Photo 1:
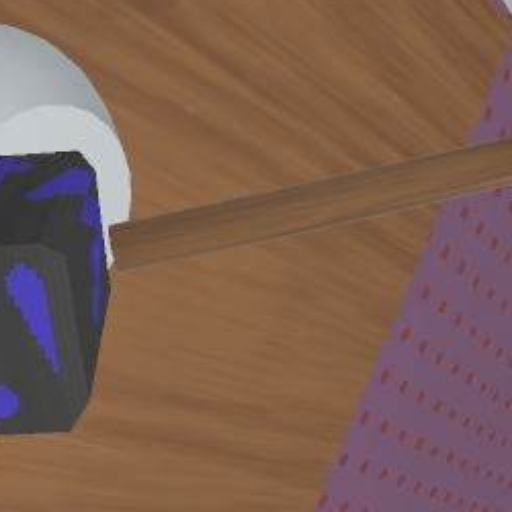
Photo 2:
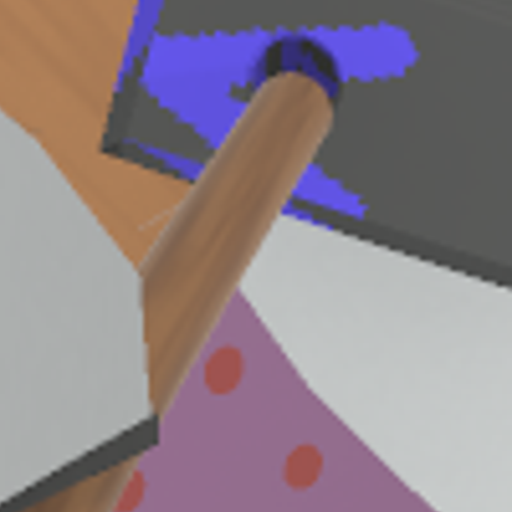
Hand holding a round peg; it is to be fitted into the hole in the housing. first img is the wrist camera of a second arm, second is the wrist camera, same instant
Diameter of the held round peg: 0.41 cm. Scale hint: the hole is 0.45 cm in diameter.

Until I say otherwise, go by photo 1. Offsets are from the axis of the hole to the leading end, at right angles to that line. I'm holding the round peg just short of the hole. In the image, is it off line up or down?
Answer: up
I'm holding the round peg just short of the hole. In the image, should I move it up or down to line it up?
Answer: down
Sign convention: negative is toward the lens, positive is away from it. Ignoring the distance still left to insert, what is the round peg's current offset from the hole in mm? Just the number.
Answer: -0.9
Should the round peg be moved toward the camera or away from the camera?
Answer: away from the camera
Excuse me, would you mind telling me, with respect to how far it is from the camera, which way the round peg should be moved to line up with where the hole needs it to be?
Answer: Farther from the camera
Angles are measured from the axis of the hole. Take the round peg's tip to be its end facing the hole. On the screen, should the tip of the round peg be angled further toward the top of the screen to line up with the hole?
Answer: Yes
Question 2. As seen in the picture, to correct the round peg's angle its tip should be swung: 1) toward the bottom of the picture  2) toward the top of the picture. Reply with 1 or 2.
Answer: 2
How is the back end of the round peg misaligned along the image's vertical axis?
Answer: Tilted up
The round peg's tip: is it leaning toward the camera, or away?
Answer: away
